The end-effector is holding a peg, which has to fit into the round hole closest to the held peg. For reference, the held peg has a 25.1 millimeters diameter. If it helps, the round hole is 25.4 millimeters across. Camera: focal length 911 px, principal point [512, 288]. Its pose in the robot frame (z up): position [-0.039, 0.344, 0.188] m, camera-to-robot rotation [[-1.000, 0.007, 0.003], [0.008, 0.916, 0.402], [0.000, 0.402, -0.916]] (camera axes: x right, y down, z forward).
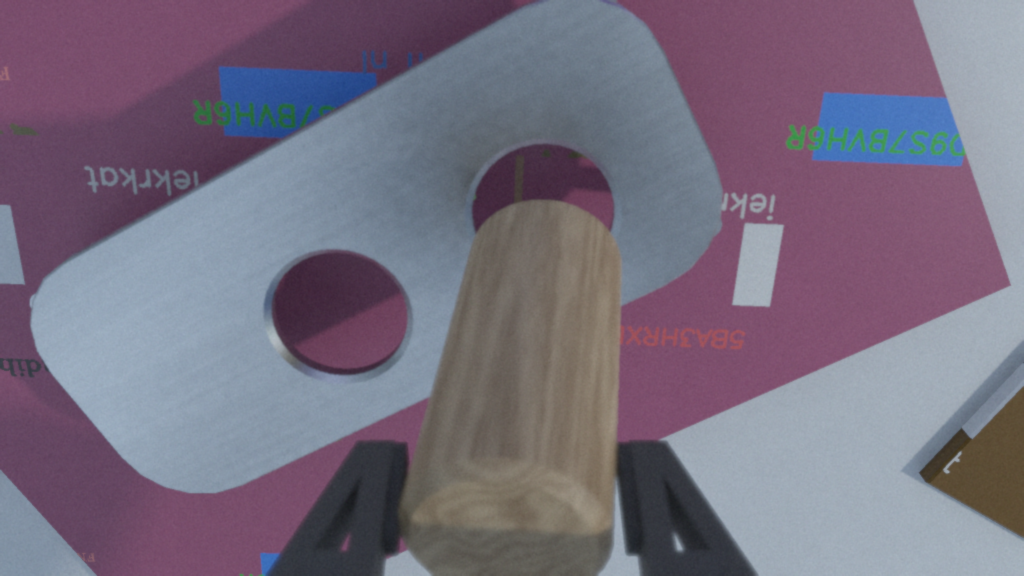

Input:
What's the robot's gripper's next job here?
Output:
Tilt the peg's back end 8 degrees to the right and 11 degrees toward the viewer, pivoting on its tip. Move the peg 3.5 mm toward the viewer. Then guide it straight in.
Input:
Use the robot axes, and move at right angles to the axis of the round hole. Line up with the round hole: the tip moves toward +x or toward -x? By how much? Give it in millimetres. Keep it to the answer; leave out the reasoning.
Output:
0.0 mm
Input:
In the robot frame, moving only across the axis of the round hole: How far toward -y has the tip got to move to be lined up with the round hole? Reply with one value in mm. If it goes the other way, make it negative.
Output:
3.5
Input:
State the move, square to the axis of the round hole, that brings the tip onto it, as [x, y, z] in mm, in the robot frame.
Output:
[0.0, -3.5, 0.0]
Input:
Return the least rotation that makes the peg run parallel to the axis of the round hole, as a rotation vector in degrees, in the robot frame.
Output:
[12, -7, 0]
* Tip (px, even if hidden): [545, 260]
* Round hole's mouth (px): [543, 215]
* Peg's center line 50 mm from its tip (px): [511, 489]
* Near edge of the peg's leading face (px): [538, 203]
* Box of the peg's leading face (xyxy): [481, 203, 611, 312]
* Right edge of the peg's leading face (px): [611, 259]
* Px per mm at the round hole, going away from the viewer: 5.4
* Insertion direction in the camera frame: [0.00, -0.40, 0.92]
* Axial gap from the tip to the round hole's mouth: 12.4 mm
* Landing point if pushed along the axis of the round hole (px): [543, 234]
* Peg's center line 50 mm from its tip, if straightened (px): [560, 422]
